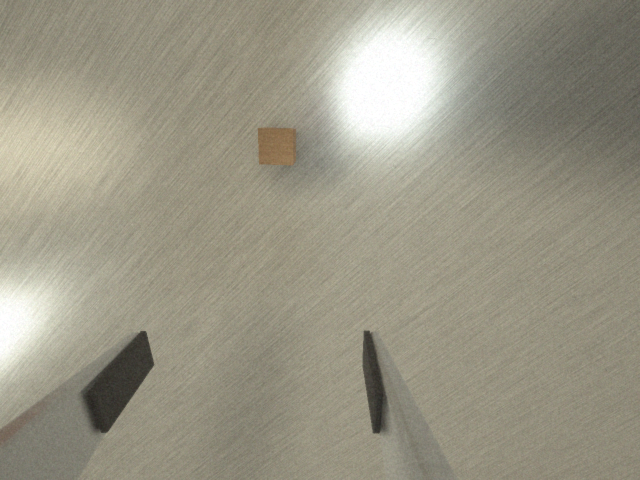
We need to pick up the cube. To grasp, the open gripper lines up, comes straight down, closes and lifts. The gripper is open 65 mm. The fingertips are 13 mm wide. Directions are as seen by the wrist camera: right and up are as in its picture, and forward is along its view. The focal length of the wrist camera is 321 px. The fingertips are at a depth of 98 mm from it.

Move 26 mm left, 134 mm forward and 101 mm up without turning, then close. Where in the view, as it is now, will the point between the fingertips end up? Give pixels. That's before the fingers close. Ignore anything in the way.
(257, 146)

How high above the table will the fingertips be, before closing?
13 mm

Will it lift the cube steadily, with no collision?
Yes

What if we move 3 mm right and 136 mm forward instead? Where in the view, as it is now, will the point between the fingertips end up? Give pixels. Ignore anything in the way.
(297, 285)

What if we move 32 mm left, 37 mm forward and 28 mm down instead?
(198, 384)

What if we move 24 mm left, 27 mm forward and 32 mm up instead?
(208, 242)

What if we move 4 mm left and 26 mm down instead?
(243, 431)

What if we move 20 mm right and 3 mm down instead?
(322, 357)

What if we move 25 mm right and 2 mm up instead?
(339, 340)

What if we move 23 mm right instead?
(332, 347)

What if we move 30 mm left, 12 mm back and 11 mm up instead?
(135, 321)
